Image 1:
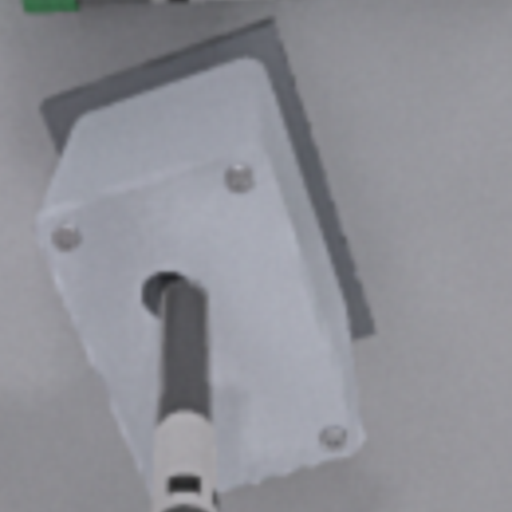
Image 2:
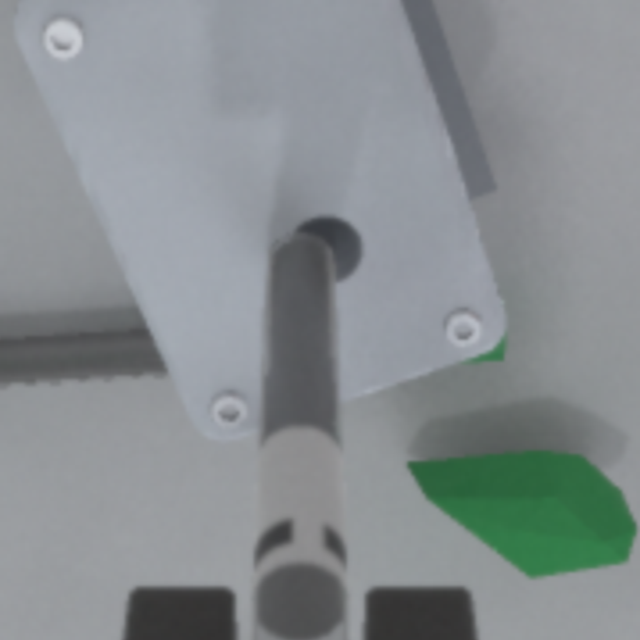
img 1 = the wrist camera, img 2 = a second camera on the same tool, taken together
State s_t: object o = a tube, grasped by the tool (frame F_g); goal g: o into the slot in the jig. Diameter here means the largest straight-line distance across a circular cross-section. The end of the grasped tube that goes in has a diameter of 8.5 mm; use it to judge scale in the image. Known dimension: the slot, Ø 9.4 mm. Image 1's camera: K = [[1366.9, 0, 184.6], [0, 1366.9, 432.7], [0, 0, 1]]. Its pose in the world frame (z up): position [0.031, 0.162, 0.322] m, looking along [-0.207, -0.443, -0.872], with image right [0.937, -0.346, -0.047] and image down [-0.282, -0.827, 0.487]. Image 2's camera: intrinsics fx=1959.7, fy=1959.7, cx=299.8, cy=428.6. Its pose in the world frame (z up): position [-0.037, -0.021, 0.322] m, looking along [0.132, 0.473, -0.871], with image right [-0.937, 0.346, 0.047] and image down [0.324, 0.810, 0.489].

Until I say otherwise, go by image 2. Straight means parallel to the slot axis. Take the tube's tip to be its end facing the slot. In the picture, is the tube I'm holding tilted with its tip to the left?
No

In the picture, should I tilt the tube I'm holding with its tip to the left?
Yes

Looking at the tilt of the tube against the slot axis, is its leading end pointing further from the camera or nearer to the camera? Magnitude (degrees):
0°
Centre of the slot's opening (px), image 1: (167, 295)
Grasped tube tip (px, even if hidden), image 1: (185, 299)
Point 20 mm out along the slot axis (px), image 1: (160, 344)
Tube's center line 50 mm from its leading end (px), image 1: (185, 441)
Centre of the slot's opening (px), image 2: (325, 250)
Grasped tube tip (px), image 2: (300, 261)
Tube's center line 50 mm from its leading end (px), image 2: (300, 468)
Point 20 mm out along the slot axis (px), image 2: (335, 322)
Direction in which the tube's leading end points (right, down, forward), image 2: [0.00, -0.49, 0.87]
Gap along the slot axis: 2.3 mm
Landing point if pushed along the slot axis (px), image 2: (299, 253)
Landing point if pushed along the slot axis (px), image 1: (185, 294)
